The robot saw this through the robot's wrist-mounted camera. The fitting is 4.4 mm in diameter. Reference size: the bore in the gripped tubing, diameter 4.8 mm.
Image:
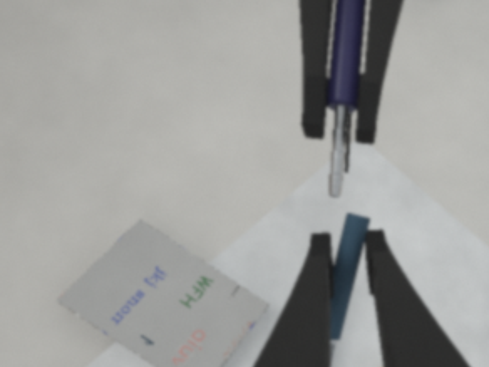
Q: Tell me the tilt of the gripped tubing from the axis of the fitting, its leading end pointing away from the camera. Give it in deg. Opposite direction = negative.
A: -8

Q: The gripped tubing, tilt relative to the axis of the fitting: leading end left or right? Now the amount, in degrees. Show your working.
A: Leading end at (358, 215)
30 mm back along its center line: (333, 316)
If it were straight, that would be at (350, 320)
The difference has a component of 17.1 px left
At about 3.52 px/mm, that's 17.1 / 3.52 = 4.9 mm
Its back end leans asin(4.9 / 30) = 9° that way, so its leading end points right
So: 9° right

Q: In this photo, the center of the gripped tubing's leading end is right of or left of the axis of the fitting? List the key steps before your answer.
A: Leading end at (358, 215), fitting at (334, 196)
Gap along the axis ≈ 4.9 mm
Pushed straight on, it lands at (360, 198)
Its miss has a component of 26.1 px right
Scale that way ≈ 3.49 px/mm
Offset = 26.1 / 3.49 = 7.5 mm
So: right
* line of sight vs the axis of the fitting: 79°
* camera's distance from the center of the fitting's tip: 14.3 cm
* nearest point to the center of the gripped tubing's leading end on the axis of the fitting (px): (332, 213)
